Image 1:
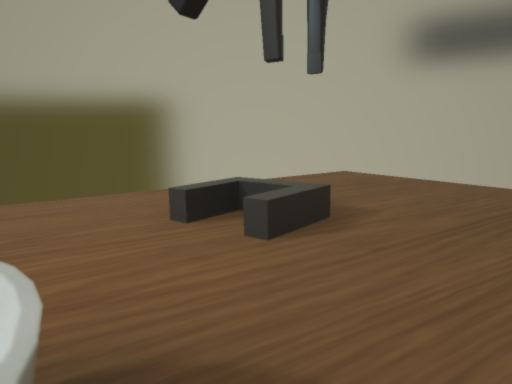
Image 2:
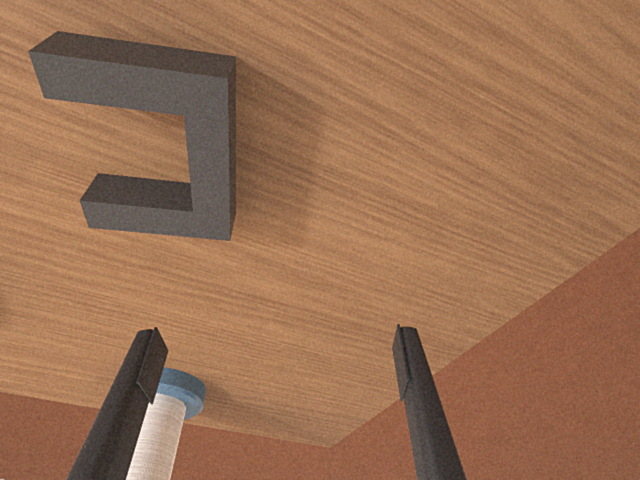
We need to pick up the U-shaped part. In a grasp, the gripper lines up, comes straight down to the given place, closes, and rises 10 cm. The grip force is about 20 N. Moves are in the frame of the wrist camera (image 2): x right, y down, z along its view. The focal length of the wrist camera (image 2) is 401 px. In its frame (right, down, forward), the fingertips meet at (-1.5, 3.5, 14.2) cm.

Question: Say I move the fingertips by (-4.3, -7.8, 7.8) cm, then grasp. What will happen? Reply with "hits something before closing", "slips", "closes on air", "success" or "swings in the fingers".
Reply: success

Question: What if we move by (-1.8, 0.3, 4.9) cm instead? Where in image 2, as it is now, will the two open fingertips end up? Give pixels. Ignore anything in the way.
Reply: (165, 320) and (337, 318)

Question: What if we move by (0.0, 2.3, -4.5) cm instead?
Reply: (91, 478) and (428, 474)

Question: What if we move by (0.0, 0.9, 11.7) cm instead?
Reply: (234, 307) and (360, 306)

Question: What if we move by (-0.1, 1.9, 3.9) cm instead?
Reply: (193, 360) and (375, 357)

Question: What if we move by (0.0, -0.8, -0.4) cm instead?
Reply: (158, 318) and (396, 316)

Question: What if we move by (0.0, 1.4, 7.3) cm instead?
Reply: (216, 332) and (369, 330)

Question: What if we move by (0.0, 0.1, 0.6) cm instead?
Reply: (169, 338) and (391, 335)
